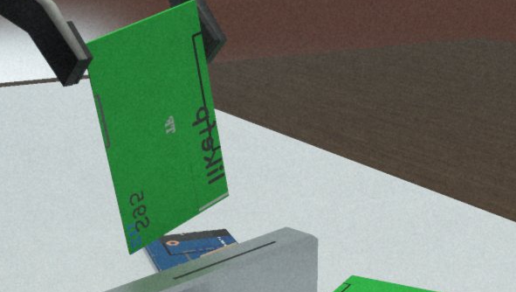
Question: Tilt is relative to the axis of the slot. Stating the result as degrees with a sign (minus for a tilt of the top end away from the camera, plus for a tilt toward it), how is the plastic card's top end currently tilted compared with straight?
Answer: +10.1°
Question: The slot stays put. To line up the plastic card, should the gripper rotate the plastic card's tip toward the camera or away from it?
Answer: Rotate the tip 10.1° toward the camera.
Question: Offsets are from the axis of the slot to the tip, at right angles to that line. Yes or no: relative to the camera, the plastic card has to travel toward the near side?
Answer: Yes
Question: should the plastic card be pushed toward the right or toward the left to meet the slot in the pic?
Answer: toward the right
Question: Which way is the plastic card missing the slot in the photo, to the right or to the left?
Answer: It's missing it to the left.
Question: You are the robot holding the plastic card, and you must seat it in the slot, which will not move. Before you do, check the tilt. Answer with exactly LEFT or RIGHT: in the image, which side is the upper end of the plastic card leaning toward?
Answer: LEFT
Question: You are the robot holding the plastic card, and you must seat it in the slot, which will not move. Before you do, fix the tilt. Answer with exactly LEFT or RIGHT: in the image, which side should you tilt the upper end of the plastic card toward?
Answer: RIGHT
